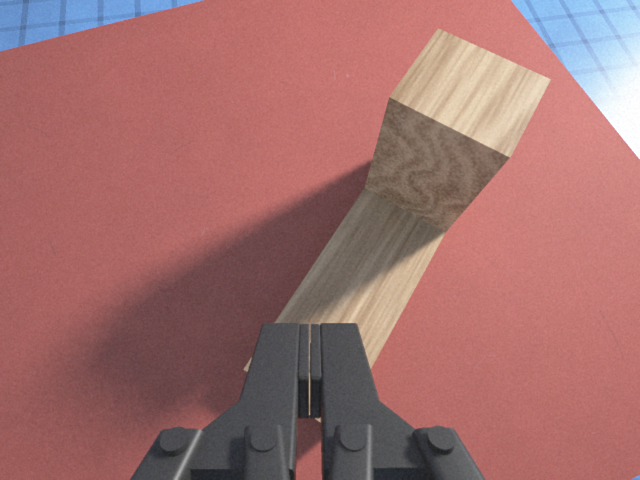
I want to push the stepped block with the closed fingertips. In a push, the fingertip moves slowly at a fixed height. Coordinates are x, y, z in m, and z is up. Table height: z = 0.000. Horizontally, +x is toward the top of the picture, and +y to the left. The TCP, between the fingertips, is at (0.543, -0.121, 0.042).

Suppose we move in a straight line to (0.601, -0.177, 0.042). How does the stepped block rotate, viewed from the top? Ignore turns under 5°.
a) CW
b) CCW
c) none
b

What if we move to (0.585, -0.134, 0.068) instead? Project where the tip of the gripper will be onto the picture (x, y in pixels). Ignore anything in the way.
(368, 147)
